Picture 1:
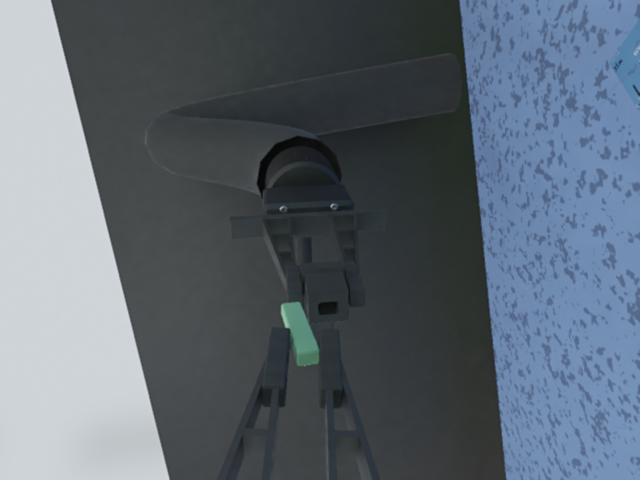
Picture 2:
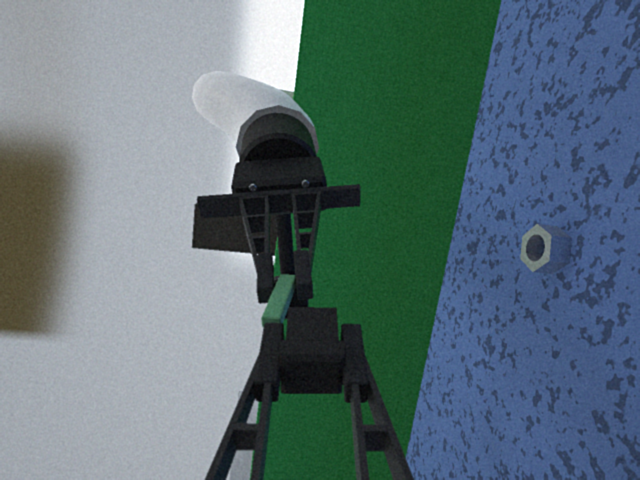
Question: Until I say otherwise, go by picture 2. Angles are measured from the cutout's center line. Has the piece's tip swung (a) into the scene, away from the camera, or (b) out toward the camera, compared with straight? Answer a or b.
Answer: b

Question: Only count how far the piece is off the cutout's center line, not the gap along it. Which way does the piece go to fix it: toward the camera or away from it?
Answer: Toward the camera, 6.3 mm.

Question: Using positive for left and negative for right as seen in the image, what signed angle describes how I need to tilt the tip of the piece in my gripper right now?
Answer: -9°

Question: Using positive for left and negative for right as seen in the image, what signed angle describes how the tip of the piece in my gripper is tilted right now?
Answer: 9°

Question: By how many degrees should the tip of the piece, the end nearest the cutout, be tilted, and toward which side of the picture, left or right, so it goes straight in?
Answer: 9° to the right

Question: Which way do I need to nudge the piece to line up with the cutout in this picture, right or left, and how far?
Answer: Right, 16.7 mm
